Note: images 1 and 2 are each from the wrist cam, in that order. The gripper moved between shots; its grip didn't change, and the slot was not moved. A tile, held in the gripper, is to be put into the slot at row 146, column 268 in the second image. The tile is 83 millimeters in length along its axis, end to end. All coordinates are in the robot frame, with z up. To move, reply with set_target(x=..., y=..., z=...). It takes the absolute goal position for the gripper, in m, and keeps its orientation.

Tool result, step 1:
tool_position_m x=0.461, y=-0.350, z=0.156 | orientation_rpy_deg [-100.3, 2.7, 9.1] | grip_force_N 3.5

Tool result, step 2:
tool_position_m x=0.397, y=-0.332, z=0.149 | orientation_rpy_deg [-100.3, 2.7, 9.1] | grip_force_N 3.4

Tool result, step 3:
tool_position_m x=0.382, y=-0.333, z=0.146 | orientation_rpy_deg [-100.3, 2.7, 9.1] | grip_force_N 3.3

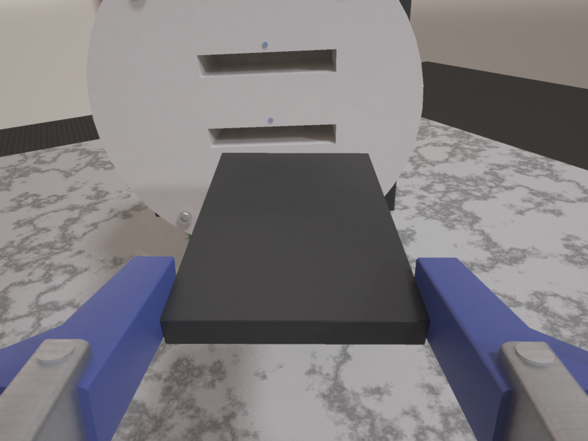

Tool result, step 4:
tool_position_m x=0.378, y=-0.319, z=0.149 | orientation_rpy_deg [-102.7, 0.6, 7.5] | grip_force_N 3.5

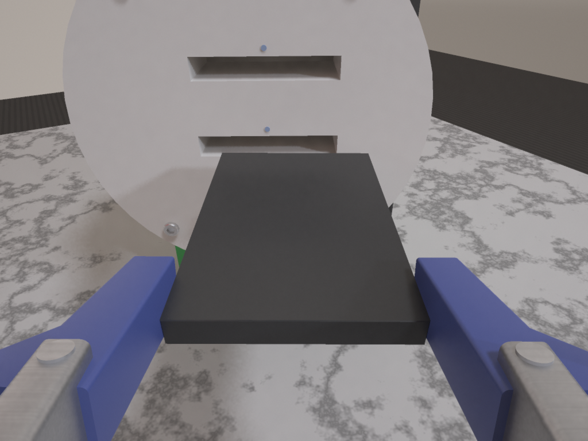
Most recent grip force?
3.5 N

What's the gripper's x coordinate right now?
0.378
